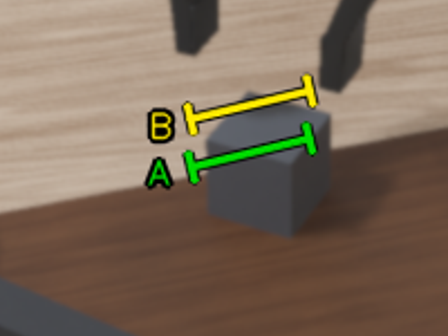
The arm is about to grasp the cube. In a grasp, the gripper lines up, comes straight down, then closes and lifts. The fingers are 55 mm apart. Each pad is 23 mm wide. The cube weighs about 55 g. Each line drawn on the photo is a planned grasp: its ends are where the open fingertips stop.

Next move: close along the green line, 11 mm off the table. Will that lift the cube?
No
